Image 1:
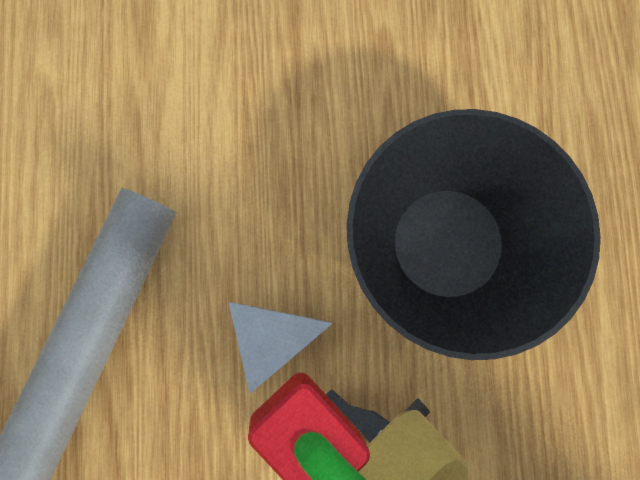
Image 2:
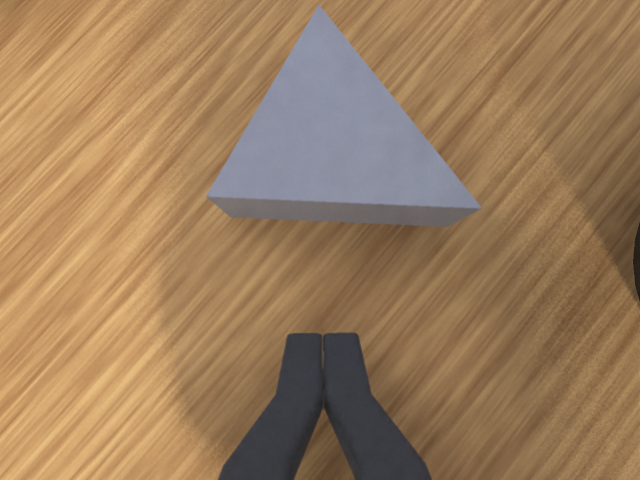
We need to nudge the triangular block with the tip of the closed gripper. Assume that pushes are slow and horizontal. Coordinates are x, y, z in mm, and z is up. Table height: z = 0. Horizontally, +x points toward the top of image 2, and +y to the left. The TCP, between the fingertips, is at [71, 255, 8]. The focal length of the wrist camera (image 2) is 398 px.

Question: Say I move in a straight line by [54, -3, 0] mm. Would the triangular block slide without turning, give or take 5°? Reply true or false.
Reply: true
